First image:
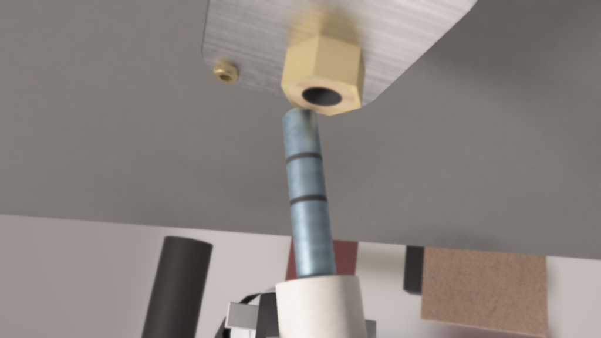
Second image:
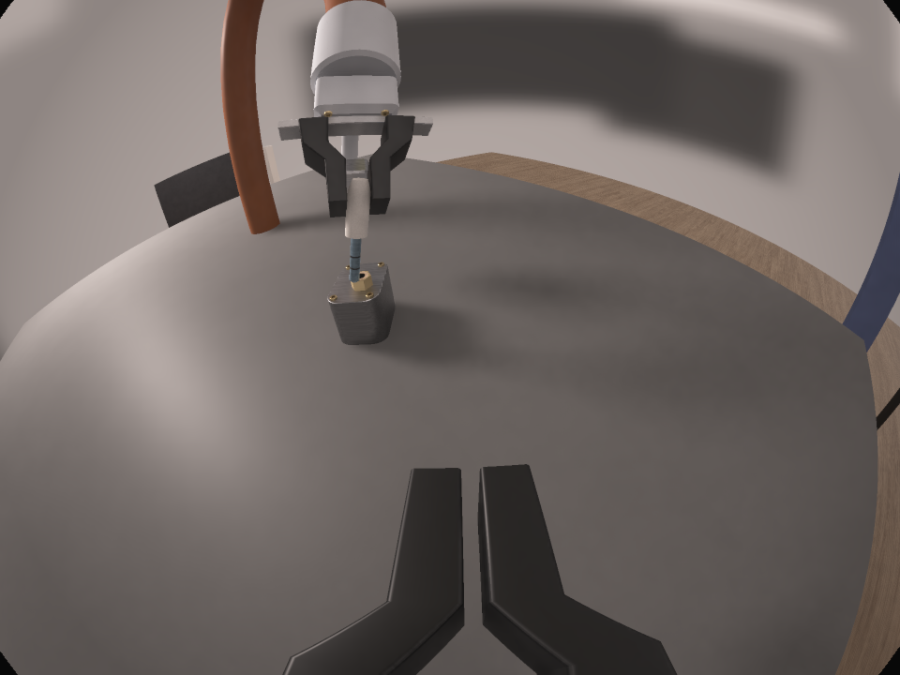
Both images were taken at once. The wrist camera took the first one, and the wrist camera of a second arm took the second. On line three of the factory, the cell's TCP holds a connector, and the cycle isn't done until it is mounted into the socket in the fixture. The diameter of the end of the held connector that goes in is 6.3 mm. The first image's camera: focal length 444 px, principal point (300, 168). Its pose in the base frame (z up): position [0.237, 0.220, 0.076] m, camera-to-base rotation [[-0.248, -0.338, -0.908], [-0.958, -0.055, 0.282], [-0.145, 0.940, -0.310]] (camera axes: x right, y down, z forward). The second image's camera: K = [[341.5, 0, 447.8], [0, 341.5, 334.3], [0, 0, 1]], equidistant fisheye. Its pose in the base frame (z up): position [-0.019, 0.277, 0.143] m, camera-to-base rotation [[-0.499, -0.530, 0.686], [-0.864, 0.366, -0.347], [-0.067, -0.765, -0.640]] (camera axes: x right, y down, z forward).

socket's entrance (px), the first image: (321, 96)
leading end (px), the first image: (299, 113)
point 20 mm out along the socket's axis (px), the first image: (305, 211)
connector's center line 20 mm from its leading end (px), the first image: (310, 220)
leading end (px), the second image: (354, 280)
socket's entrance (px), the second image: (360, 276)
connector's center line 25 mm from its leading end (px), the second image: (355, 243)
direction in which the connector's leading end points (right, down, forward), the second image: [-0.16, 0.81, 0.56]
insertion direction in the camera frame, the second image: [0.07, 0.77, 0.64]
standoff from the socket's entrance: 0.7 mm
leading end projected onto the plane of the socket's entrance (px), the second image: (354, 281)
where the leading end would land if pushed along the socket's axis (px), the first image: (299, 109)

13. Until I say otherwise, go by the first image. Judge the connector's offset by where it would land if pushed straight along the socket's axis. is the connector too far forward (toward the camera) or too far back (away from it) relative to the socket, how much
too far back, 6.2 mm

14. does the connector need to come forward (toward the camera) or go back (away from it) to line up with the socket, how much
forward, 6.2 mm

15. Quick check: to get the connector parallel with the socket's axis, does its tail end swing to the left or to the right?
left

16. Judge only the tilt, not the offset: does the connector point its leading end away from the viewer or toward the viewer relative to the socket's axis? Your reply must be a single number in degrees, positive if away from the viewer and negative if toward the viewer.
+2.2

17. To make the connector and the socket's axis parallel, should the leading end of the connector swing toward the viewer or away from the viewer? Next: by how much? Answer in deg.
2.2° toward
